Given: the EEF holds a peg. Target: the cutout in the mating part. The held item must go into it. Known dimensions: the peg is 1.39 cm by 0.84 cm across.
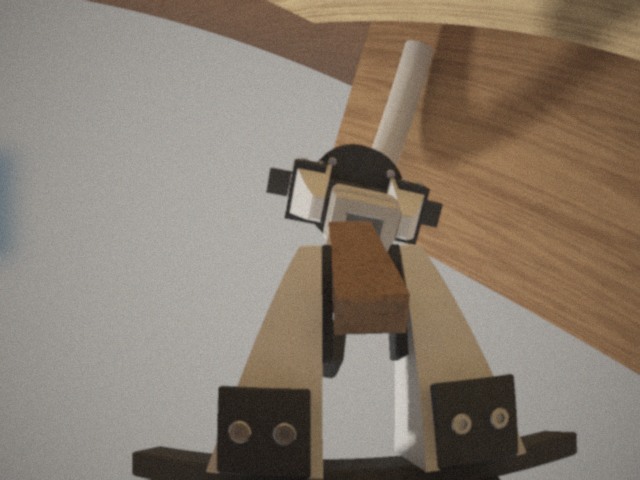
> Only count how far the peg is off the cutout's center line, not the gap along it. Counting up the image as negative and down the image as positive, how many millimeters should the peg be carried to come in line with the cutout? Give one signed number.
+2.3 mm
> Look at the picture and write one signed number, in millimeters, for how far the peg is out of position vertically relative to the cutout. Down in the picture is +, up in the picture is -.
-2.3 mm
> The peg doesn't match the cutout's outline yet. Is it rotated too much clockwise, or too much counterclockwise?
It's rotated too much counterclockwise.
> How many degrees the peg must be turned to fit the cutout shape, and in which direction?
11° clockwise
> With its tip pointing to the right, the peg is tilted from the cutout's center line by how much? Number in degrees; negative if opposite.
-3
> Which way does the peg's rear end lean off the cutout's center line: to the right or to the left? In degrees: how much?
right, 3 deg
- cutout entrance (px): (363, 228)
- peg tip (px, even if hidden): (349, 233)
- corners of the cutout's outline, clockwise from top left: (347, 213), (384, 220), (378, 242), (342, 235)
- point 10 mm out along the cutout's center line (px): (365, 235)
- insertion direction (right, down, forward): [0.05, -0.28, 0.96]
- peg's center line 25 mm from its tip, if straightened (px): (351, 258)
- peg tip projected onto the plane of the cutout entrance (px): (348, 222)
